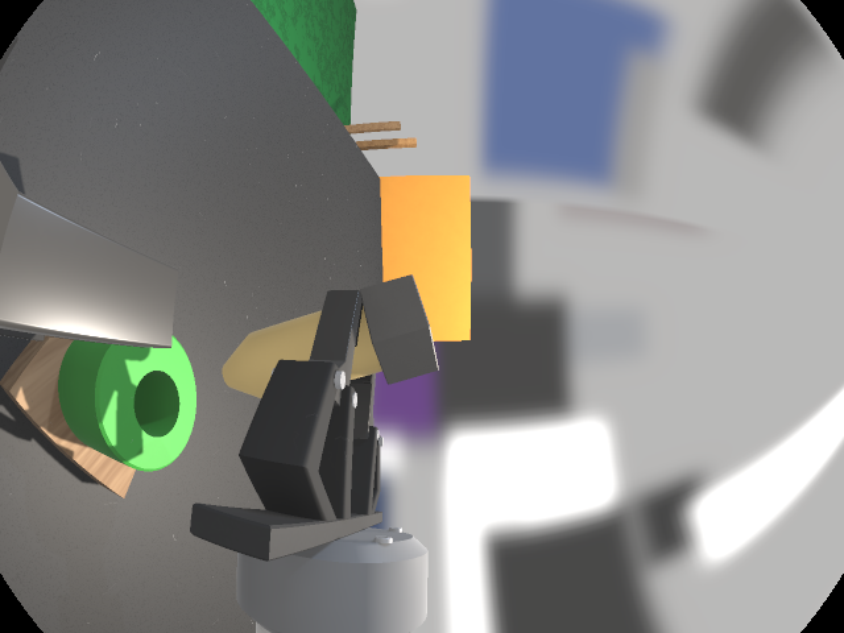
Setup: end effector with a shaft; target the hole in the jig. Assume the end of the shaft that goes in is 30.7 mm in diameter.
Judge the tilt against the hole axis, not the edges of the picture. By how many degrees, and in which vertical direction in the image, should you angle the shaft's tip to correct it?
16° up

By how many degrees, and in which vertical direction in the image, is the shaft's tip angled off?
16° down

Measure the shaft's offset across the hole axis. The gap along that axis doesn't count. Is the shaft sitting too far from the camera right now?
Yes

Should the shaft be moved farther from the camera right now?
No

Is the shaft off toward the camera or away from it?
away

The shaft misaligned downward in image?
No

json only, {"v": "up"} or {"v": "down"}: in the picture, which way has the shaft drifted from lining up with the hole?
{"v": "up"}

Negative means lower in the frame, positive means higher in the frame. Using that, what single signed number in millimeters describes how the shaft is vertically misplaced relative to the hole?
+18 mm
